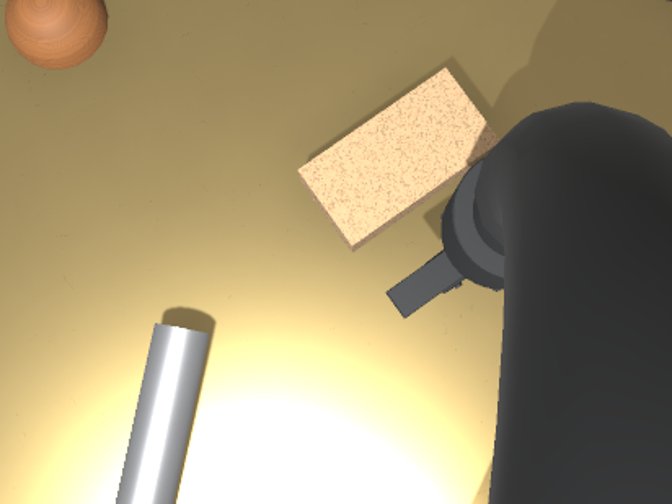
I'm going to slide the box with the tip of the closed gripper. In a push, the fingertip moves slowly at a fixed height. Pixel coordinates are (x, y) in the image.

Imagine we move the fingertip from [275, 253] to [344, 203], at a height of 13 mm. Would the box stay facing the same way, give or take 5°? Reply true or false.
true
